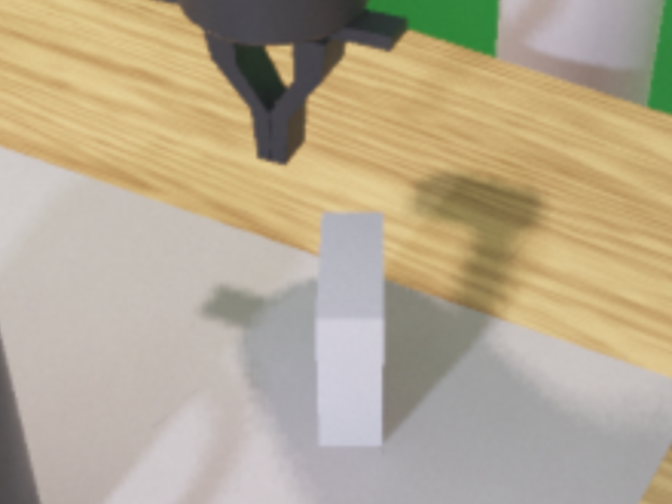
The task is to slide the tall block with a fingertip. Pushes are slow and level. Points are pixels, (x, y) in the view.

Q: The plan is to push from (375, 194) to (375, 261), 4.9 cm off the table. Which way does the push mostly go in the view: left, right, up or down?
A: down

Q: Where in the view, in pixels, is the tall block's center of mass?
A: (351, 328)

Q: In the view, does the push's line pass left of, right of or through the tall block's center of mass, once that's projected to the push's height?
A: Right of it

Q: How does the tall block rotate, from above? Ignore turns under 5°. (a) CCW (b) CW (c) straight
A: b
